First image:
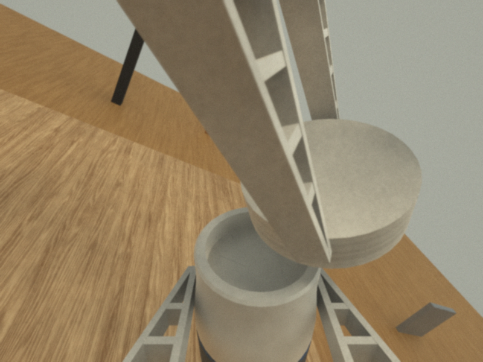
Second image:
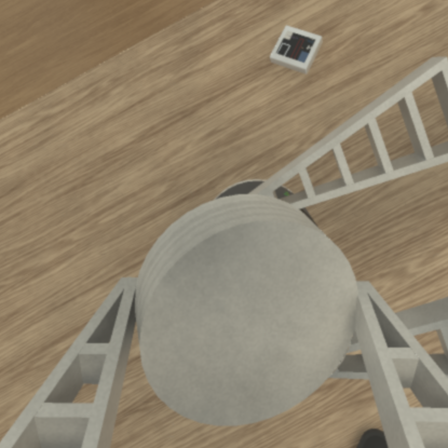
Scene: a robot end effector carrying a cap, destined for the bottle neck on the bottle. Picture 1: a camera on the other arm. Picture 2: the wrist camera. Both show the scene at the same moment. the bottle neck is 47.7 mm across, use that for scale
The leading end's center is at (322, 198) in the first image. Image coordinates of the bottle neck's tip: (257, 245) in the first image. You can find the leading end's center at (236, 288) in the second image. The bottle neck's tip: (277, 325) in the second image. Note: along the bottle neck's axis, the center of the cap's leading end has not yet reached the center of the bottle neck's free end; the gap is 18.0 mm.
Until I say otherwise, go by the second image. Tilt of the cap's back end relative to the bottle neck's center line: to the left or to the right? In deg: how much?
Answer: Right, 13°
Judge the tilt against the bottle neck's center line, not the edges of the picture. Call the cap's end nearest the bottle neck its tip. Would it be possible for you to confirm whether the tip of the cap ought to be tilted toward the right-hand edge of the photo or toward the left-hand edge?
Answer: It ought to be tilted toward the right-hand edge.
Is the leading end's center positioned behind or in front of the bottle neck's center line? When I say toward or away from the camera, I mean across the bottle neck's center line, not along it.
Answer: In front
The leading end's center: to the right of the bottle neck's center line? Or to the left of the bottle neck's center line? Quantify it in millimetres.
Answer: Left, 9.6 mm
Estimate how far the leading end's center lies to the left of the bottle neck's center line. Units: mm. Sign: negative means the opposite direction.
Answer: 9.6
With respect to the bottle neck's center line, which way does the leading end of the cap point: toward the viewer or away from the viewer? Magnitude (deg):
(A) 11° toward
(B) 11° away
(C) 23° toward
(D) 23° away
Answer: A
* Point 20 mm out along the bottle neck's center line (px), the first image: (259, 203)
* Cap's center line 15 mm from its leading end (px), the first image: (322, 167)
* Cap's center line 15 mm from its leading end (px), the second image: (254, 324)
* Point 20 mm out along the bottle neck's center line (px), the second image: (285, 364)
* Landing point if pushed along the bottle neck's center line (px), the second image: (234, 262)
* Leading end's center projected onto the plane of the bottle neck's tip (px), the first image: (314, 235)
